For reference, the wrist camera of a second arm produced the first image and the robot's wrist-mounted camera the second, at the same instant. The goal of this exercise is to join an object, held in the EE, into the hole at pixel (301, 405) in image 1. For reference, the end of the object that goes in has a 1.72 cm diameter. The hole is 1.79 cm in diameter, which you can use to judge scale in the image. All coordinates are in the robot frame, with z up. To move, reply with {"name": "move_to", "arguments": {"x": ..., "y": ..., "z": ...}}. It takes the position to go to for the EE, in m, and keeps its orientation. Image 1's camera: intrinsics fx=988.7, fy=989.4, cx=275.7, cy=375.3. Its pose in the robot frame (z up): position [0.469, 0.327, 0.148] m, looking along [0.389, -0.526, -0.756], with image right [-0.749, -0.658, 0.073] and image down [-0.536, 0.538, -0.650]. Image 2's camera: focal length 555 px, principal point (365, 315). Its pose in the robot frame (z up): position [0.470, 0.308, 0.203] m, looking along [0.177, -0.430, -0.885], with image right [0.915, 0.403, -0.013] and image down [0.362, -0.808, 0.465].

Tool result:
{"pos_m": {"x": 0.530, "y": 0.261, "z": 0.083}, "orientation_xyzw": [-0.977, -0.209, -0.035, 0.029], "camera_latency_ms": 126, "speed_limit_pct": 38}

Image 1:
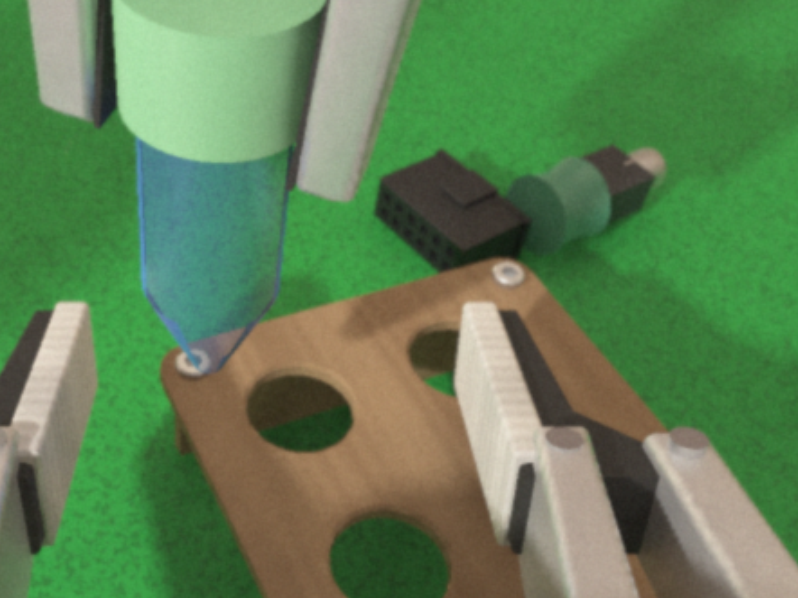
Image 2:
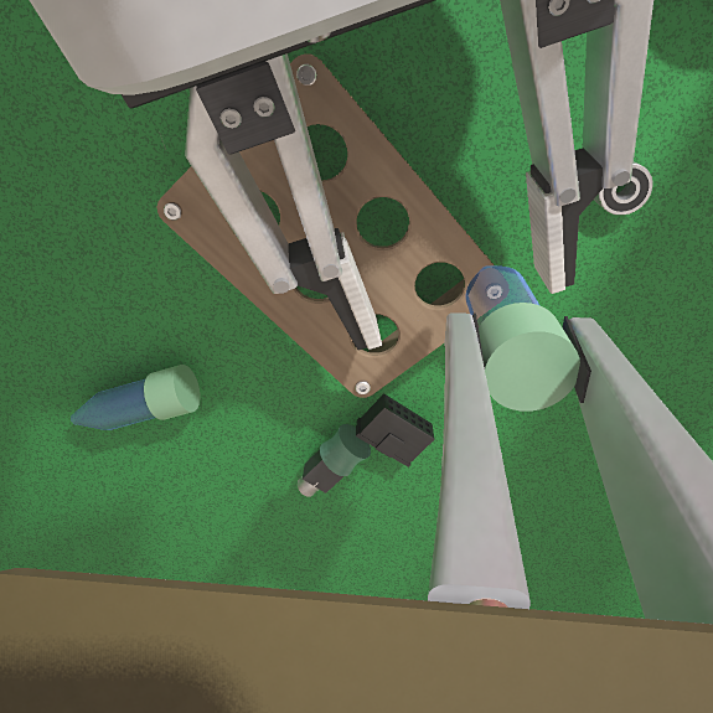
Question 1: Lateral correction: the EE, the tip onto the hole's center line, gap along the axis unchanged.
{"name": "move_to", "arguments": {"x": 0.526, "y": 0.243, "z": 0.083}}
